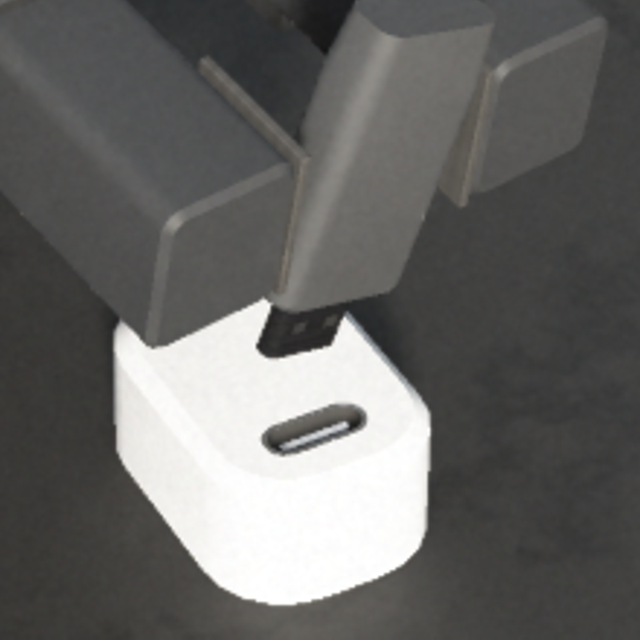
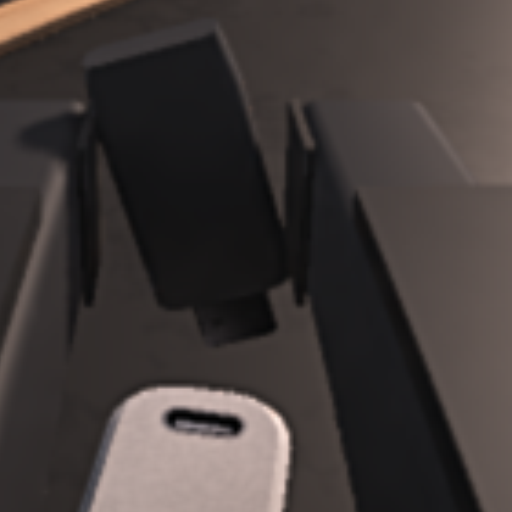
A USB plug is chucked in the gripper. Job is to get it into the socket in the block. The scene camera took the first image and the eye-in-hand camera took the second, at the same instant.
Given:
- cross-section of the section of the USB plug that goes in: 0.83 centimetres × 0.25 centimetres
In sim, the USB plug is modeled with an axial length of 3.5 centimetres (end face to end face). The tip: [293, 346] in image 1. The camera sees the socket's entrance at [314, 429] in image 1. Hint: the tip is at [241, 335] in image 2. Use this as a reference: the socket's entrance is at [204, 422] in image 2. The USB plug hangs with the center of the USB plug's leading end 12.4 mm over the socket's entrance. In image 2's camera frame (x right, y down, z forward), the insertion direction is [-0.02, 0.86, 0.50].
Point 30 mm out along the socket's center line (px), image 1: [320, 158]
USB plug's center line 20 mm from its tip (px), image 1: [368, 157]
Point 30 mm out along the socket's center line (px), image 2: [213, 211]
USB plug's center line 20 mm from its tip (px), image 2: [192, 178]
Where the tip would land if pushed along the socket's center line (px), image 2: [235, 413]
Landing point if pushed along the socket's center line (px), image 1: [292, 456]

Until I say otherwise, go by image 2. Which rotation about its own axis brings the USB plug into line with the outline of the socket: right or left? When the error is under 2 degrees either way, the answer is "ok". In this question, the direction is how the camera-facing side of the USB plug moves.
Left

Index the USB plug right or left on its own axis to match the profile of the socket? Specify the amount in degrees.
Left, 10 degrees

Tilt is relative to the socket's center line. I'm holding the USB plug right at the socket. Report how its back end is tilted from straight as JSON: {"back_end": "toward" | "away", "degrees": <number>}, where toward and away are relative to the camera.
{"back_end": "away", "degrees": 5}

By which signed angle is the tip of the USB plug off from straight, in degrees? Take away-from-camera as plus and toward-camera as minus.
-5°

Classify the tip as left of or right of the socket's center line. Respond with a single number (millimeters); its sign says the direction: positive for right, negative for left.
4

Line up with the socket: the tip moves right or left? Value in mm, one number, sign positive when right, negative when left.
-4

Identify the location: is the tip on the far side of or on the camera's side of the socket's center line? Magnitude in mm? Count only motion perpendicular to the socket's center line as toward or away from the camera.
Far side, 2 mm

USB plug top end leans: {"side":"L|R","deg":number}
{"side":"L","deg":18}

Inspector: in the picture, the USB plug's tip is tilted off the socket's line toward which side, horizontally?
Right
